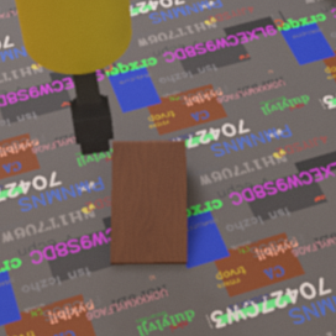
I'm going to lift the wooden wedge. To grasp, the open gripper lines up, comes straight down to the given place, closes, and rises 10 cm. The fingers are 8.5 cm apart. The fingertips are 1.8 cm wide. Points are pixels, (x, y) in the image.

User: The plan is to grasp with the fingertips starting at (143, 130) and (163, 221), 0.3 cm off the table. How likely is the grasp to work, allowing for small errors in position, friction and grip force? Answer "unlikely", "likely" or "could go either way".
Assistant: unlikely
